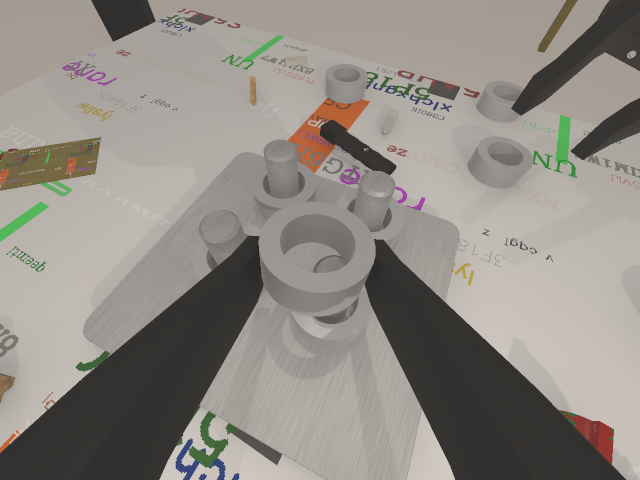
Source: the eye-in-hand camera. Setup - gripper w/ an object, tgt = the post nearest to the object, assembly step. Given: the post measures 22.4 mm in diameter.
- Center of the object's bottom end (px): (313, 268)
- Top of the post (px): (335, 272)
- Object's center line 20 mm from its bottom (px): (318, 242)
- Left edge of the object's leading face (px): (262, 261)
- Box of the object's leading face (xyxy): [261, 230, 364, 316]
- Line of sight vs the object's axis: 35°
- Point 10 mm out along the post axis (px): (336, 263)
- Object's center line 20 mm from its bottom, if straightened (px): (314, 247)
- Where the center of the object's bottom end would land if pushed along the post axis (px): (313, 272)

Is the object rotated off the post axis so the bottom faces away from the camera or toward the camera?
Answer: Toward

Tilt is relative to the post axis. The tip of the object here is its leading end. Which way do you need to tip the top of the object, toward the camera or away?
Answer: toward

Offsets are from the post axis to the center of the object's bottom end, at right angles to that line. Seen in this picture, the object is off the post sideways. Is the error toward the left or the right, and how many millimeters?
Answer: Toward the left, 11 mm

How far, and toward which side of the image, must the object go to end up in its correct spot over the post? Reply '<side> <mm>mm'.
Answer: right 11mm
